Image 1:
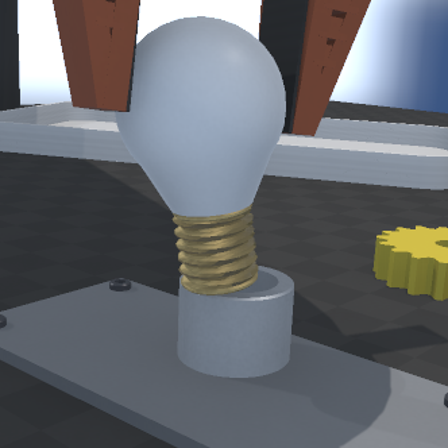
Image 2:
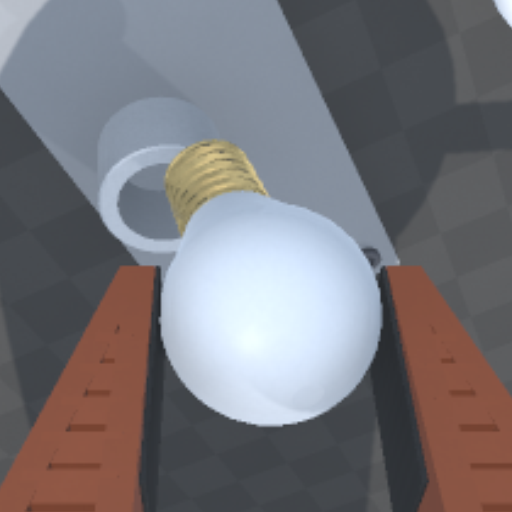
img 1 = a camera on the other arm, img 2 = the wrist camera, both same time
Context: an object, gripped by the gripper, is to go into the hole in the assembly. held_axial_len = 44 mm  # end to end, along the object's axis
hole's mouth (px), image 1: (237, 279)
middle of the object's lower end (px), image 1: (220, 281)
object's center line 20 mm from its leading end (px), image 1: (207, 169)
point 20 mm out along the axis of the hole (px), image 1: (242, 173)
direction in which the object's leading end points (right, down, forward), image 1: [0.09, 0.94, 0.33]
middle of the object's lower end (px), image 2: (206, 175)
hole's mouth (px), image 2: (166, 203)
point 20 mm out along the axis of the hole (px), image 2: (176, 288)
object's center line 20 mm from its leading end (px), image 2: (244, 258)
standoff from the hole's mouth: 2 mm
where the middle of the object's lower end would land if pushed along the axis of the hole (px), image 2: (204, 167)
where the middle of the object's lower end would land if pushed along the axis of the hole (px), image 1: (219, 293)
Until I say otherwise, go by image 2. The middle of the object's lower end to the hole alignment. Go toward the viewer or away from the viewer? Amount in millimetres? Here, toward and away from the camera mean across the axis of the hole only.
6 mm away
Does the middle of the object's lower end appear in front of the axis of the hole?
yes
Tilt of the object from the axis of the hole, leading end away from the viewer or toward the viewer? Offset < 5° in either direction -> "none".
none
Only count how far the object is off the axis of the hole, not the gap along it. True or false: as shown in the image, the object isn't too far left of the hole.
True
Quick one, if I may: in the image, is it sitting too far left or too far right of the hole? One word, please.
right
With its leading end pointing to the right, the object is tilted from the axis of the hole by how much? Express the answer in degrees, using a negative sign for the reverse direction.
-9
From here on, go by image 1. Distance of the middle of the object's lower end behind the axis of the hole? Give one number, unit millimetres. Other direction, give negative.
-9
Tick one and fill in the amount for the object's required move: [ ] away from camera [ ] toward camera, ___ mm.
Away from camera, 9 mm
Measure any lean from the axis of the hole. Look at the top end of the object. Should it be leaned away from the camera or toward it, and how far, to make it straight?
Away from the camera, 3 degrees
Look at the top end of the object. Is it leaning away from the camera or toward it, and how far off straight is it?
Toward the camera, 3 degrees
